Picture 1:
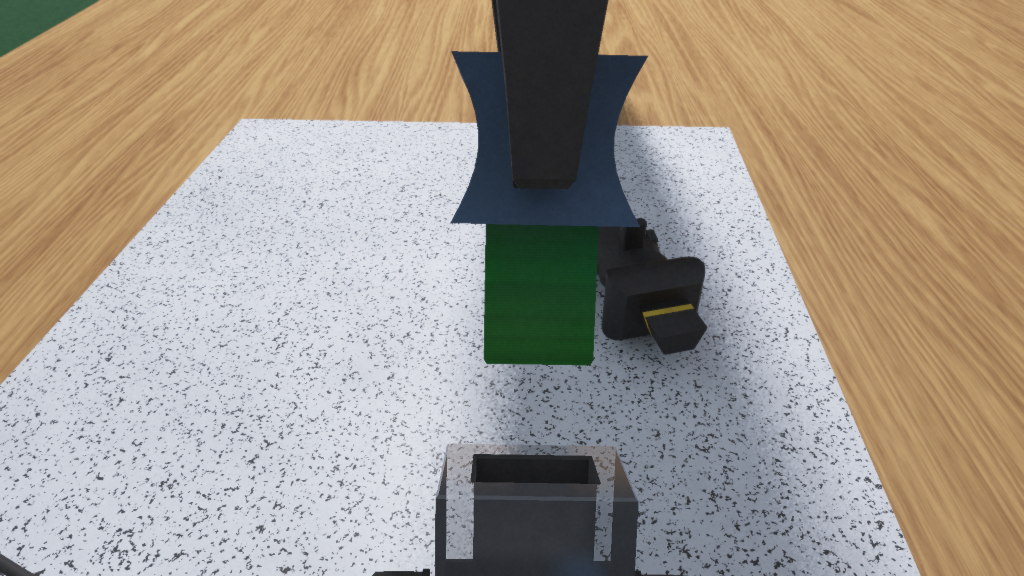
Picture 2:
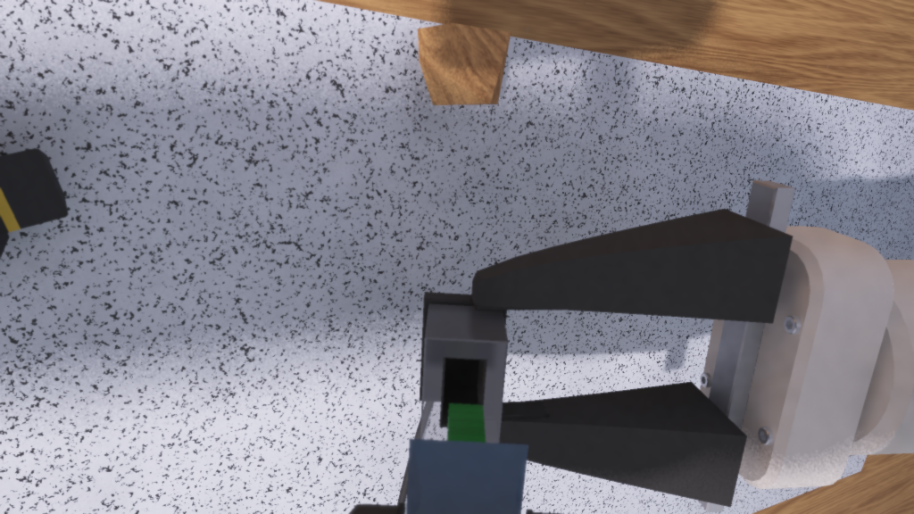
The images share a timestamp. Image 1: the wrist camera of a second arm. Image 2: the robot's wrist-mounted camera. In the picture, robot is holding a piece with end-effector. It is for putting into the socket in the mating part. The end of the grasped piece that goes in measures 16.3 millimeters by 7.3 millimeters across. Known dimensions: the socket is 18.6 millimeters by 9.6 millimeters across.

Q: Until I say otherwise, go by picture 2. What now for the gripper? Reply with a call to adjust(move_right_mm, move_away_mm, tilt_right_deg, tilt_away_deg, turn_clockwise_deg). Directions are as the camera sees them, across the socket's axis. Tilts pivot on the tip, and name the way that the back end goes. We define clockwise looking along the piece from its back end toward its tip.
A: adjust(-0.1, 0.0, 0, 0, 0)
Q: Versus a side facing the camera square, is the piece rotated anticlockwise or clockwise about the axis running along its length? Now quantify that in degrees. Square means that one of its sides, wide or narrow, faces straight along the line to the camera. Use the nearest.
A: 4.2 degrees clockwise
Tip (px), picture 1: (537,358)
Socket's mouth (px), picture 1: (534,468)
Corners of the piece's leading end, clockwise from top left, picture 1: (487,352), (584,353), (590,365), (486,363)
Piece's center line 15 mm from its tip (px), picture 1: (539,261)
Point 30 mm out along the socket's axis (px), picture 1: (539,280)
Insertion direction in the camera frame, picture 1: [-0.02, 0.99, 0.15]
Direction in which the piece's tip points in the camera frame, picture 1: [-0.02, 0.99, 0.15]
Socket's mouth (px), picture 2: (462,393)
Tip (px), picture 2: (463,435)
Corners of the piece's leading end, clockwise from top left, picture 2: (449,403), (482,405), (477,466), (446,464)
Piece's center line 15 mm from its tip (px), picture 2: (464,479)
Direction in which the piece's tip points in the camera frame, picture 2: [0.00, -0.30, 0.96]
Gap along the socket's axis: 17.8 mm
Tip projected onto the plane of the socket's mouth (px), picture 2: (463,393)
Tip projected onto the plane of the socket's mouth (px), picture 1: (534,468)
